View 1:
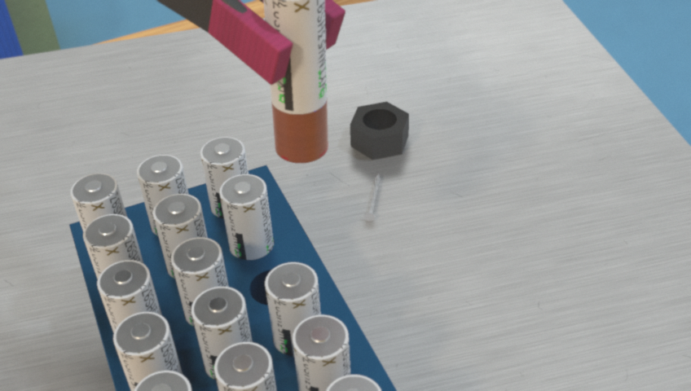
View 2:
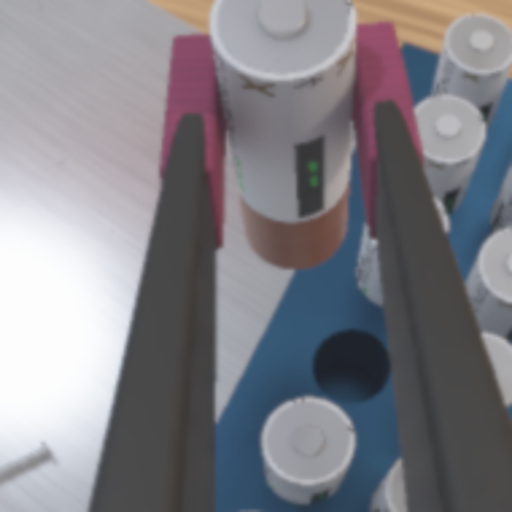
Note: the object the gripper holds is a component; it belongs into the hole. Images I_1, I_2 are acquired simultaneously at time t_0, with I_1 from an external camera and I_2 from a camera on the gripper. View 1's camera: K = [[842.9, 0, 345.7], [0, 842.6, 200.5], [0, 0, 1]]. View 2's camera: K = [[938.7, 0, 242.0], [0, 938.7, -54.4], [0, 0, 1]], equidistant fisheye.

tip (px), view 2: (295, 223)
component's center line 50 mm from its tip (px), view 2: (287, 93)
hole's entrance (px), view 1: (273, 287)
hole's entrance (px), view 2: (351, 365)
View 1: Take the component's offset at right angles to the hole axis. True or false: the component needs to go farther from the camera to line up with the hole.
False
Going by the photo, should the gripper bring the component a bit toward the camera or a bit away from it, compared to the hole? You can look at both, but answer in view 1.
A bit toward the camera, 3.2 mm.
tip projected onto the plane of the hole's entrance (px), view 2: (292, 333)
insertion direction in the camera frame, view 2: [0.04, 0.66, 0.75]
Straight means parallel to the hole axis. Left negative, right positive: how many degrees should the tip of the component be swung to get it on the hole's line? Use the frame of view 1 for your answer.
2°
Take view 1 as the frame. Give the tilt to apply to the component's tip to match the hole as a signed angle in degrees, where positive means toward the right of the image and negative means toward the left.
+2°
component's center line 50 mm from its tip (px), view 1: (295, 36)
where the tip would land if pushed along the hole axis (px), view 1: (313, 276)
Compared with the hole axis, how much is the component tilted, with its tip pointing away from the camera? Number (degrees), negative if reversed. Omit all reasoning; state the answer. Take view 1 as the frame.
-1
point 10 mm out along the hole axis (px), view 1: (271, 272)
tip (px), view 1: (301, 147)
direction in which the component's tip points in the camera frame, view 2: [0.07, 0.66, 0.75]
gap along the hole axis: 76.0 mm
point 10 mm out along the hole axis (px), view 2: (354, 356)
